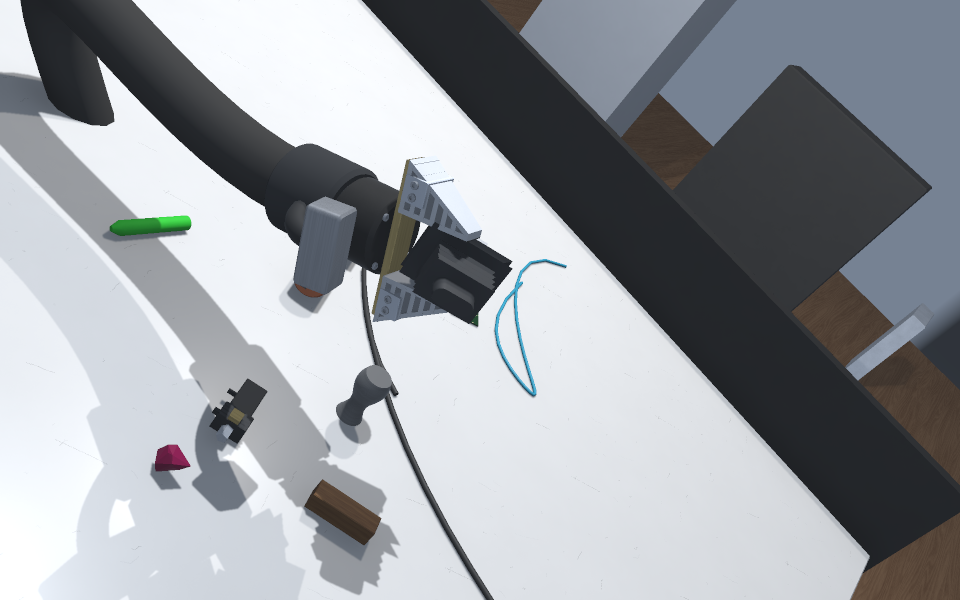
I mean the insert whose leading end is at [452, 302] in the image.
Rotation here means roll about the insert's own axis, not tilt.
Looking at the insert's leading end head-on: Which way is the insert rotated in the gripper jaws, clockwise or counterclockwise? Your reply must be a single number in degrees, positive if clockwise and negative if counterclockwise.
19
